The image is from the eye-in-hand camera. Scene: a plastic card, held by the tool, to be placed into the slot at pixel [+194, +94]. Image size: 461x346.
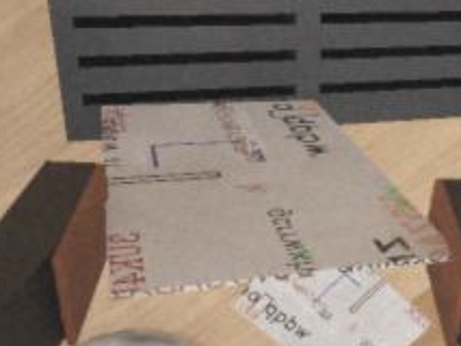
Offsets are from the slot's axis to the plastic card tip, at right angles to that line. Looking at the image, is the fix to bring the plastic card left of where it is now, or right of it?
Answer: The fix is to bring it left.

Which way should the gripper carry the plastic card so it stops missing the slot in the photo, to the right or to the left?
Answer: It should carry it to the left.

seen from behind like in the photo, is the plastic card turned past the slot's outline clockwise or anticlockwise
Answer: clockwise

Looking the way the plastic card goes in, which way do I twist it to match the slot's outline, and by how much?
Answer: Counterclockwise, 2°

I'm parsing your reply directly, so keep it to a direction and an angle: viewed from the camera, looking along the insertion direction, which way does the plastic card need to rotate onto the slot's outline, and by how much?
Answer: counterclockwise 2°

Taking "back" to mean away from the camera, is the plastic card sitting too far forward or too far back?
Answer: too far back

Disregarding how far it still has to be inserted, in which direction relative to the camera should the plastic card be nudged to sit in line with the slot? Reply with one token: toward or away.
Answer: toward

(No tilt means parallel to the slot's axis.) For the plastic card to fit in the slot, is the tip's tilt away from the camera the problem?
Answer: No

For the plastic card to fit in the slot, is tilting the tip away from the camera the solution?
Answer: Yes
